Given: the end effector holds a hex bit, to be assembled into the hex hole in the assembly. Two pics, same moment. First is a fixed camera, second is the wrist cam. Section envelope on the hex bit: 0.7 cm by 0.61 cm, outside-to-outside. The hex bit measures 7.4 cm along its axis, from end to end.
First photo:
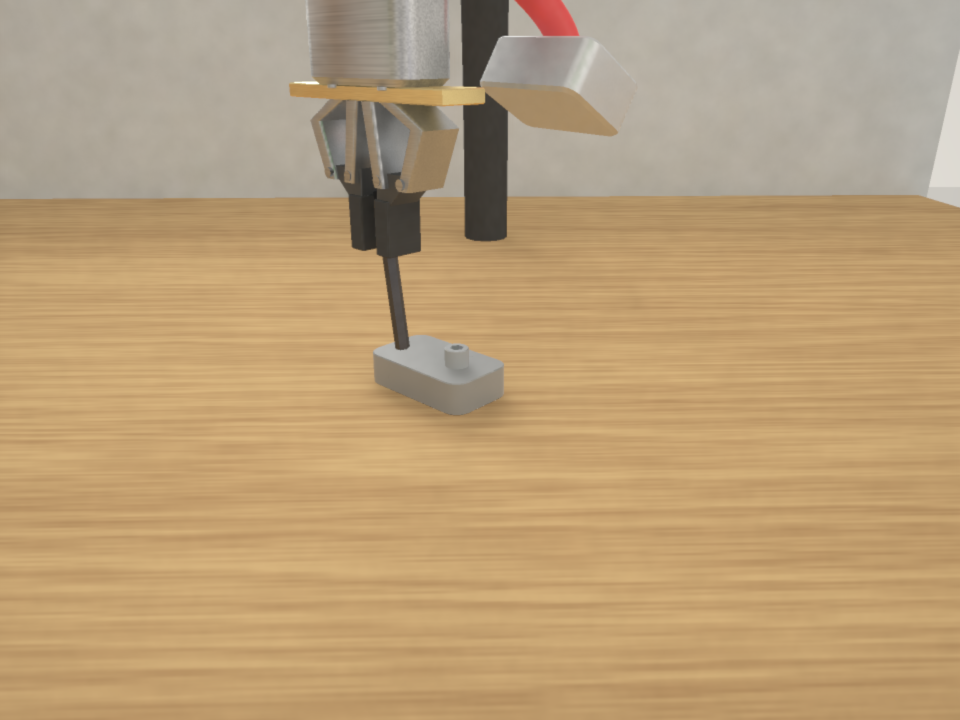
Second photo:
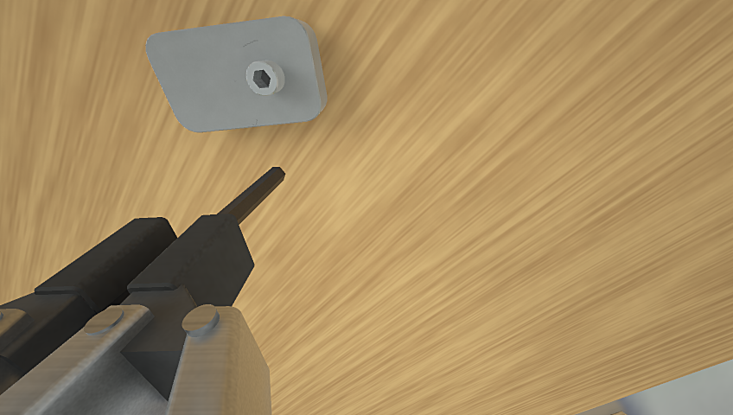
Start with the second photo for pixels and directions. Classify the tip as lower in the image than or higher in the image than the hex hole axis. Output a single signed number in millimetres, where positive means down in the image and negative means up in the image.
35.6

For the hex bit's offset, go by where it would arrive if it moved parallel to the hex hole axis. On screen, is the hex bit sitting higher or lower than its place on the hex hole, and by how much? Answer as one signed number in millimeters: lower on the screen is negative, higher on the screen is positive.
-35.6 mm

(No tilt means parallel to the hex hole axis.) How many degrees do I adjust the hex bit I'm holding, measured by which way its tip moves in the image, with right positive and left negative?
-7.9°

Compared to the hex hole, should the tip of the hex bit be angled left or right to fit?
Left.

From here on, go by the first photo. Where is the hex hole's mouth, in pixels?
[456, 347]

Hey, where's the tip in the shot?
[402, 348]

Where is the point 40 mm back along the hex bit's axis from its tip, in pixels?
[391, 264]

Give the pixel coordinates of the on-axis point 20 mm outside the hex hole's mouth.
[456, 310]

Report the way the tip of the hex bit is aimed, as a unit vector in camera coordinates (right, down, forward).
[0.10, 0.95, 0.28]

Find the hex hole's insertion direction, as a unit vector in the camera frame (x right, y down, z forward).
[0.00, 0.93, 0.37]

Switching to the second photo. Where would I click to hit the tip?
[278, 173]

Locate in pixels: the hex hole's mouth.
[261, 79]

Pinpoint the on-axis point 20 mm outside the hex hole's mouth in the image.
[238, 85]

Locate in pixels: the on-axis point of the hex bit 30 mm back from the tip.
[237, 210]

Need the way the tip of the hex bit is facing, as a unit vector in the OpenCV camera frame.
[0.16, -0.52, 0.84]

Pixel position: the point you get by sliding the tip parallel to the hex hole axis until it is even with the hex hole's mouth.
[285, 164]

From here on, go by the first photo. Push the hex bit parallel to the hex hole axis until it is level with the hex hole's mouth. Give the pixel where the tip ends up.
[403, 367]
